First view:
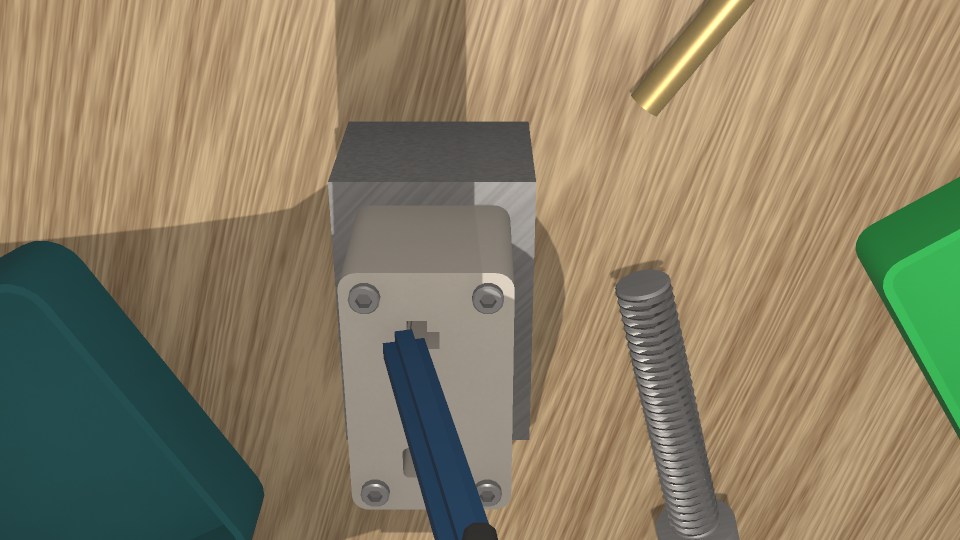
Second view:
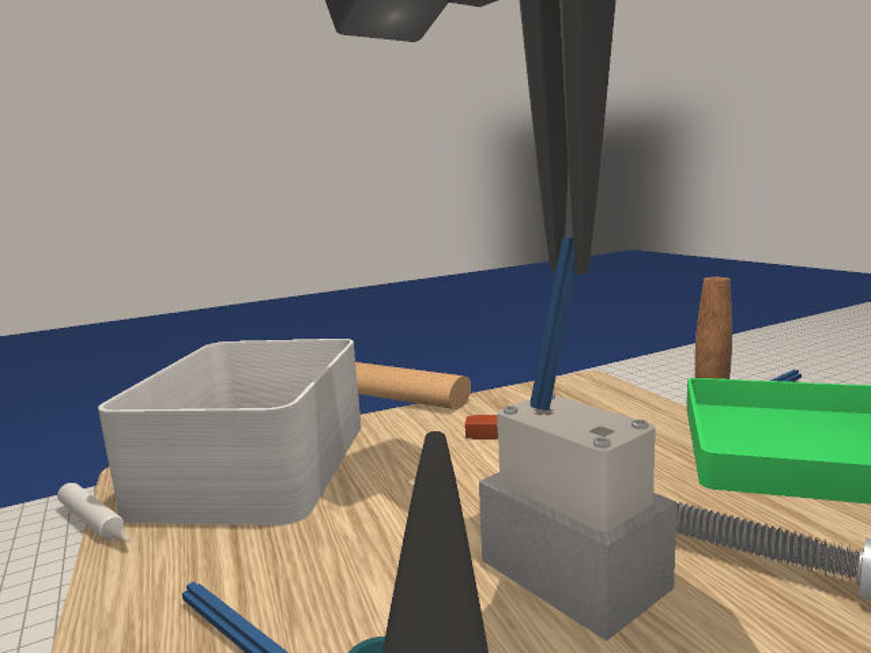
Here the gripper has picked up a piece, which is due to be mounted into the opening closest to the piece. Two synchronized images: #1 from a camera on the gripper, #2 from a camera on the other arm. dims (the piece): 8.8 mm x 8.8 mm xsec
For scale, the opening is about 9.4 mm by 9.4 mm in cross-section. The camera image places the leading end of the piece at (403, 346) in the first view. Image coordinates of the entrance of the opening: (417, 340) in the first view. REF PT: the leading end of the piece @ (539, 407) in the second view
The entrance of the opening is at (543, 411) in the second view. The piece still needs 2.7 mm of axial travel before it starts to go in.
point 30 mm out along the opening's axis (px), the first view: (408, 423)
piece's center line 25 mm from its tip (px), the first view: (426, 420)
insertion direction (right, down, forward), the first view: [0.00, -0.45, 0.89]
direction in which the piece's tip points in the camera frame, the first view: [-0.24, -0.50, 0.84]
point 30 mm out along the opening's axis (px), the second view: (542, 348)
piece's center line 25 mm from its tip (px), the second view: (550, 353)
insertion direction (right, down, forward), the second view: [0.06, 0.97, 0.23]
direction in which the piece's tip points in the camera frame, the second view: [-0.17, 0.98, 0.13]
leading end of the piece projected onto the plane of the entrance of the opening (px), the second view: (539, 413)
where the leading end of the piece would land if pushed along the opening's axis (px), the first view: (404, 340)
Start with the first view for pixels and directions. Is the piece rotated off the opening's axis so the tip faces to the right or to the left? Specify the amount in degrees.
14° left
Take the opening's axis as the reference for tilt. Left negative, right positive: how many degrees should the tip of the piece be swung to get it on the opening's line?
14°
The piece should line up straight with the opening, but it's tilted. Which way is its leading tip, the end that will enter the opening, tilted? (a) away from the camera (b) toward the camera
b
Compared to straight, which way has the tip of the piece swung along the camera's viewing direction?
Toward the camera
